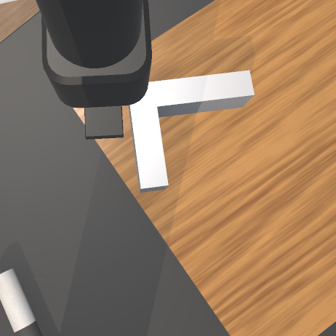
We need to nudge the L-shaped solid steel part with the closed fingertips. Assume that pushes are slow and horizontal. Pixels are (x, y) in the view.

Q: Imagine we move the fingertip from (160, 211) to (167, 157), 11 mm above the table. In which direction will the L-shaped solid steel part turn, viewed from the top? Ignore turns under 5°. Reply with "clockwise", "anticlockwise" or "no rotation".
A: no rotation
